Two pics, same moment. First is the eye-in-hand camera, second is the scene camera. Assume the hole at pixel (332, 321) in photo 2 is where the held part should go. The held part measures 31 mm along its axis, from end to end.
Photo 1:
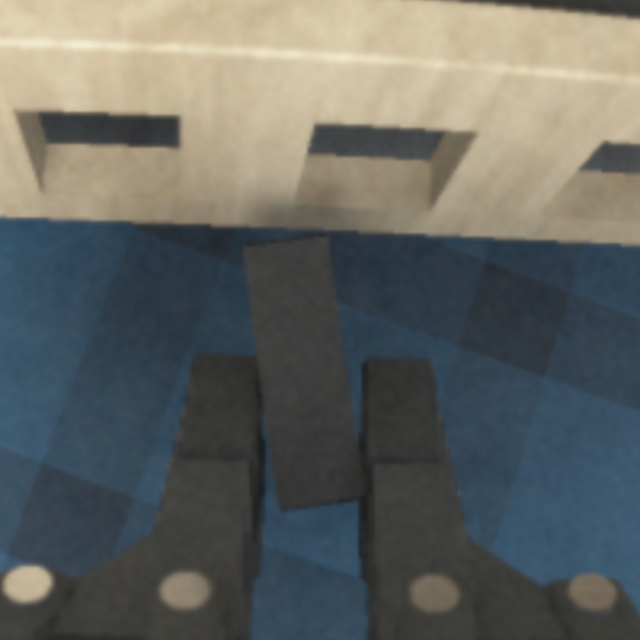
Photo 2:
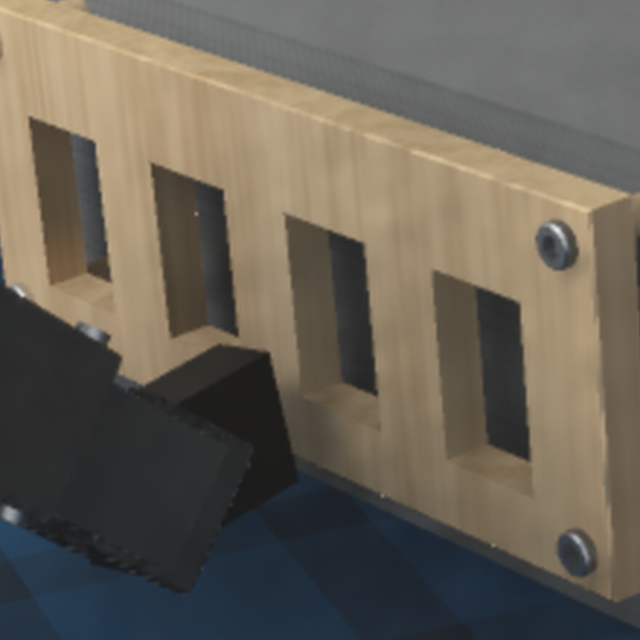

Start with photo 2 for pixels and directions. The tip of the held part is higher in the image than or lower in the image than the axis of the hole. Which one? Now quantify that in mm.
lower, 7.8 mm

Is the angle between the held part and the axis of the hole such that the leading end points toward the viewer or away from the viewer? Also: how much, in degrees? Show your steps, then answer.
If it were straight, the held part would be seen about 59° from end-on
It's seen about 53° from end-on
Its rear end leans 59 - 53 = 6° toward the viewer, so its leading end points away from the viewer
Final answer: away, 6°

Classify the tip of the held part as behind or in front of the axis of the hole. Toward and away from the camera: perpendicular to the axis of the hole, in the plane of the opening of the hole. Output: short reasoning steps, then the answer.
Photo 2: leading end at [260, 411], hole at [332, 321]
Photo 1: leading end at [285, 255], hole at [378, 171]
Let g be the gap along the axis, d the offset away from photo 2's camera, and s the offset downward in photo 2
s ≈ 7.8 mm
In photo 2 it looks 13.2 mm out along the axis: 0.84 g + 0.54 d = 13.2
In photo 1 it looks -11.4 mm across the axis (right is positive): -0.95 d + 0.31 s = -11.4
Solving: g = 6.4 mm, d = 14.5 mm
Final answer: behind

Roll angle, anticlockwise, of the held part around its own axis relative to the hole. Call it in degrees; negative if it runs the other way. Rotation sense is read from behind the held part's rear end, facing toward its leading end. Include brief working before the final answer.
Across its leading end, its midline runs from [246, 349] to [275, 472]
Matched to the hole, that would run from [251, 350] to [270, 471]
So it's rolled about 6° anticlockwise
Final answer: 6
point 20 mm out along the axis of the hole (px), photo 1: [378, 342]
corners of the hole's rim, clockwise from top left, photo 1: [314, 122], [479, 132], [430, 211], [292, 204]
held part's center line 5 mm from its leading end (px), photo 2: [235, 426]
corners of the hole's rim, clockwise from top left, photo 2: [284, 212], [364, 243], [381, 431], [302, 397]
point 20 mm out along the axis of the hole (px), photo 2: [210, 366]
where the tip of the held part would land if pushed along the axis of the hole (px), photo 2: [299, 396]
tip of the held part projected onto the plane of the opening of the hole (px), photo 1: [286, 205]

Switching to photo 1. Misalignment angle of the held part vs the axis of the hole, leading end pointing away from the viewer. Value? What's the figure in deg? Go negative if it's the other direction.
-5
